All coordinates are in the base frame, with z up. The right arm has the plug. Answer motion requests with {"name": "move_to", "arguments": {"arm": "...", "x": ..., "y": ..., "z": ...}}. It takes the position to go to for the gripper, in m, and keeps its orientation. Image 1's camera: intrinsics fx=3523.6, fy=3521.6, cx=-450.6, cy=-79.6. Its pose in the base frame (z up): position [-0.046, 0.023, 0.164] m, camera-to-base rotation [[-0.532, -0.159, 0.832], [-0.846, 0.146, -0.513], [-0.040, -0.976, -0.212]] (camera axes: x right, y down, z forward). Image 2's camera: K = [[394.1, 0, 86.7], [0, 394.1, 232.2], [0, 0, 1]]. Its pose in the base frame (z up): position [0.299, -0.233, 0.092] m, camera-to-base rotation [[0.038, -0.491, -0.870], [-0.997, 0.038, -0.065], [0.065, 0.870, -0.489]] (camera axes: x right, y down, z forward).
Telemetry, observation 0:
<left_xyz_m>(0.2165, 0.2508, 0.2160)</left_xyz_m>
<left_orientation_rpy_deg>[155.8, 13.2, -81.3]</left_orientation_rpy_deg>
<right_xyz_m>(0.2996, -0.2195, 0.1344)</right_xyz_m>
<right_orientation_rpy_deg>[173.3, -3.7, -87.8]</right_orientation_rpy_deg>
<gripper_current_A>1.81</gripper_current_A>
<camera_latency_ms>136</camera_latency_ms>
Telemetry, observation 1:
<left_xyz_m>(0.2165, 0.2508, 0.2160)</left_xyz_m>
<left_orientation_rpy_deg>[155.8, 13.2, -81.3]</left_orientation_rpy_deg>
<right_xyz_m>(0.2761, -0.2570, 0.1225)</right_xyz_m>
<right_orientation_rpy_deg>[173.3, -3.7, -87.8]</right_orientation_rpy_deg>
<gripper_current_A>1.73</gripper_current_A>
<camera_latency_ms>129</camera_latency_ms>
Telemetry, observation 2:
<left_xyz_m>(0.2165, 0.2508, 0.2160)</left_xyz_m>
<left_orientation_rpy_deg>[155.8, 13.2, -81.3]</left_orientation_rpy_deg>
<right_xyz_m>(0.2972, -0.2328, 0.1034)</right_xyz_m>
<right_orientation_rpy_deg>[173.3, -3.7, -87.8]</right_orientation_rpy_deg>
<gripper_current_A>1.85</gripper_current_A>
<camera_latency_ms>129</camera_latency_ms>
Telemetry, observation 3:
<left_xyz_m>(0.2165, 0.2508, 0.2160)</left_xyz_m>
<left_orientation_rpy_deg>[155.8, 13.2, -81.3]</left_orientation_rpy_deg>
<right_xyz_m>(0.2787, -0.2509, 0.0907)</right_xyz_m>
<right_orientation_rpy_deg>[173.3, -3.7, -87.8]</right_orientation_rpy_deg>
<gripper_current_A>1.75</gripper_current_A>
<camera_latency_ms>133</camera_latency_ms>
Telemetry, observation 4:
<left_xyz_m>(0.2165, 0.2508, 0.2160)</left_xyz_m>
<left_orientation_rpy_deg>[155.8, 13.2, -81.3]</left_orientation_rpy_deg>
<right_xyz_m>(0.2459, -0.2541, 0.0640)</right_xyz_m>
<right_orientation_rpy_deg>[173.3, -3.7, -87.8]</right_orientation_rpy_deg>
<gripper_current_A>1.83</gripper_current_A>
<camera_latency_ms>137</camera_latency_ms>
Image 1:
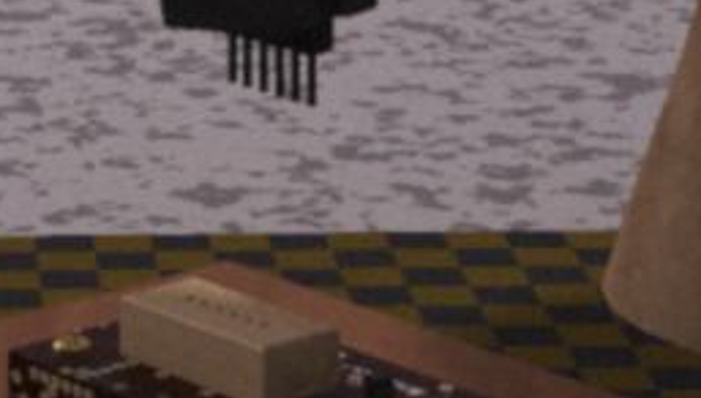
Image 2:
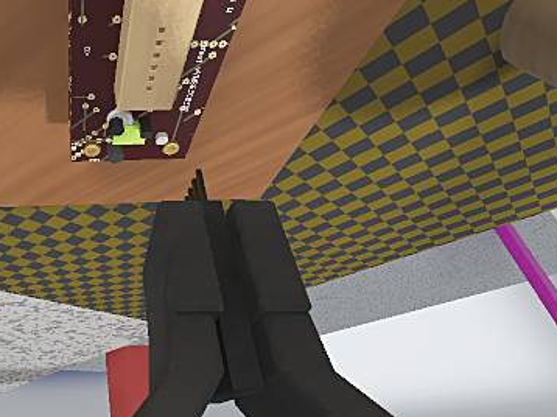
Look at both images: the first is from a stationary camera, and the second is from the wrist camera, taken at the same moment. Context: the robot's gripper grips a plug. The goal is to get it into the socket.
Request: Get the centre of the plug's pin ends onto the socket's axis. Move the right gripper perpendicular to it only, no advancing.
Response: {"name": "move_to", "arguments": {"arm": "right", "x": 0.2506, "y": -0.2517, "z": 0.0640}}
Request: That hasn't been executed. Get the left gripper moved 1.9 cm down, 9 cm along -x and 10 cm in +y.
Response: {"name": "move_to", "arguments": {"arm": "left", "x": 0.1265, "y": 0.3508, "z": 0.1970}}
